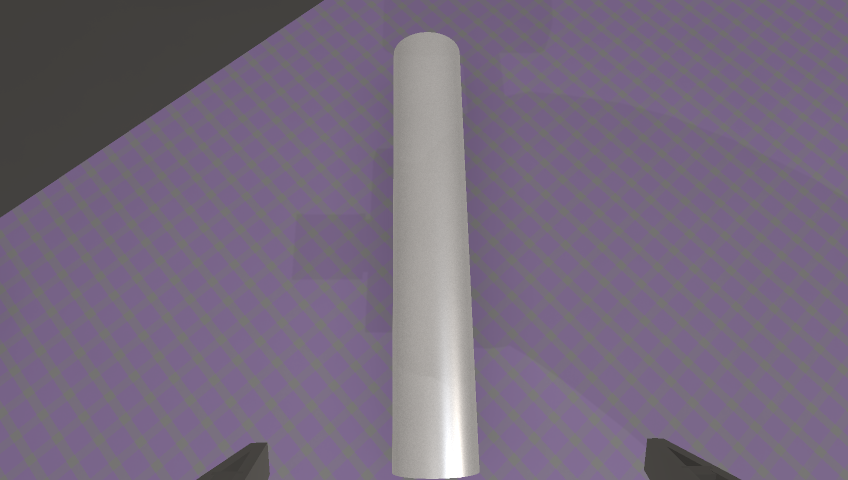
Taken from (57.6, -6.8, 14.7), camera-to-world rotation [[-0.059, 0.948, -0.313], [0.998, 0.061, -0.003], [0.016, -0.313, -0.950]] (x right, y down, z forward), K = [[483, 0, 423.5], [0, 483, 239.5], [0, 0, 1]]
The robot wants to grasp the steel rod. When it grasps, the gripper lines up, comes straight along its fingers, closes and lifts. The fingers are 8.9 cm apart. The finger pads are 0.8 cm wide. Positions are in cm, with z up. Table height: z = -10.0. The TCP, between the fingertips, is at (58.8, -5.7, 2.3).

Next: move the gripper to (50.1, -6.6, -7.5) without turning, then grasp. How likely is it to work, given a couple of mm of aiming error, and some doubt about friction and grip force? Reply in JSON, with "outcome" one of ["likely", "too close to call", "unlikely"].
{"outcome": "too close to call"}

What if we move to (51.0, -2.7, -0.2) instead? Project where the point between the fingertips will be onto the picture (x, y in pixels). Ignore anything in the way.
(552, 198)

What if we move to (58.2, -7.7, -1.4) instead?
(385, 416)
